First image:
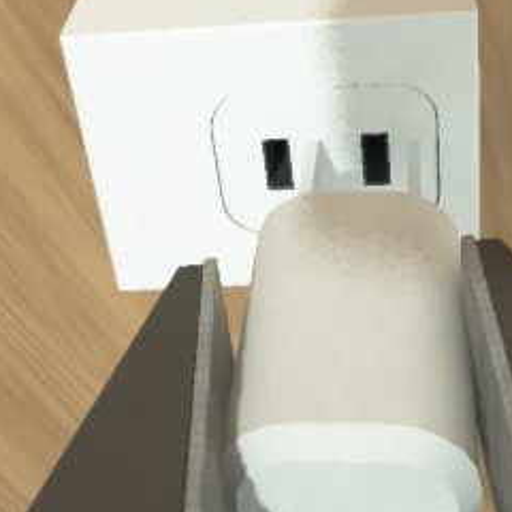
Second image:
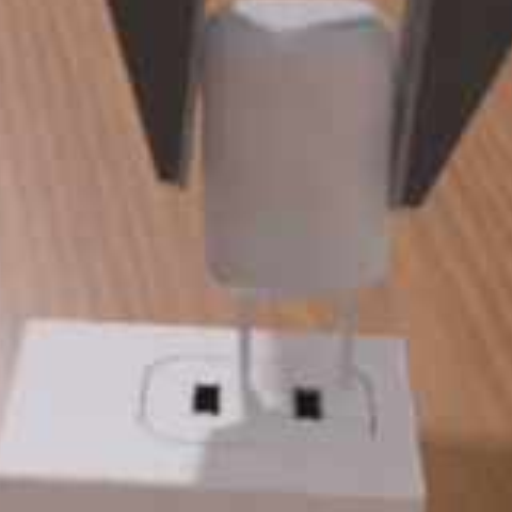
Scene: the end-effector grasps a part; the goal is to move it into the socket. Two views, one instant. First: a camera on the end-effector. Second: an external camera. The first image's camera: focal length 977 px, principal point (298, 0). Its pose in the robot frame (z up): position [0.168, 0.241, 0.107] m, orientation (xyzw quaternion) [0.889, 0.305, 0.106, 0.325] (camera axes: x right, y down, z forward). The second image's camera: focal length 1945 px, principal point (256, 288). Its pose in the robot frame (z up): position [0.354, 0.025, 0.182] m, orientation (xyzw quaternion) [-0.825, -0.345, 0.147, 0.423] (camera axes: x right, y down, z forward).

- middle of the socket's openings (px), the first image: (326, 162)
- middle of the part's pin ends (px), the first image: (363, 159)
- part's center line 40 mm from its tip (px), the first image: (350, 430)
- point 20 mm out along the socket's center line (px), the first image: (326, 272)
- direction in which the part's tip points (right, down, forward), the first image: [0.09, -0.47, 0.88]
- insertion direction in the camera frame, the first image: [0.03, -0.47, 0.88]
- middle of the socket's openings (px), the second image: (257, 401)
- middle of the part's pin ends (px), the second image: (296, 383)
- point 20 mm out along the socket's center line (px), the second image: (265, 255)
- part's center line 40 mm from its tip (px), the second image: (296, 81)
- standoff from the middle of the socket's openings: 1.9 mm
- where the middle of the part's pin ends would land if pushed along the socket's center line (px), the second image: (295, 397)
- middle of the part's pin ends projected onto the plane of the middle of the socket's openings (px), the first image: (363, 150)
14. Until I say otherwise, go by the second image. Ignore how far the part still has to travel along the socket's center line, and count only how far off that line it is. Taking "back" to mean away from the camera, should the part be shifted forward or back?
forward
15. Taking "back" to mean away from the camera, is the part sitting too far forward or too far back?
too far back
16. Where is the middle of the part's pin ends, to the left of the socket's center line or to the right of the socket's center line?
right
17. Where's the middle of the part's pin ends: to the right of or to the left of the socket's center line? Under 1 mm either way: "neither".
right
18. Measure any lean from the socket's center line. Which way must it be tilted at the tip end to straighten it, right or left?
left
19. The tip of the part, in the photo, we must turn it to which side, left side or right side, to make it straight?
left
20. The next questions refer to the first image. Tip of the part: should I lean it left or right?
Left.
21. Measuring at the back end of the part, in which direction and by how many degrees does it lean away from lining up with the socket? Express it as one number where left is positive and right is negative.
+3.3°
